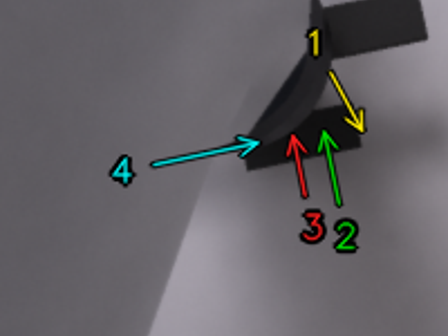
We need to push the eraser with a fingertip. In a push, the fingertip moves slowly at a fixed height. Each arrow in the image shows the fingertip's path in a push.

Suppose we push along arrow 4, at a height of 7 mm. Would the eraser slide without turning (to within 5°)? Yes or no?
Yes
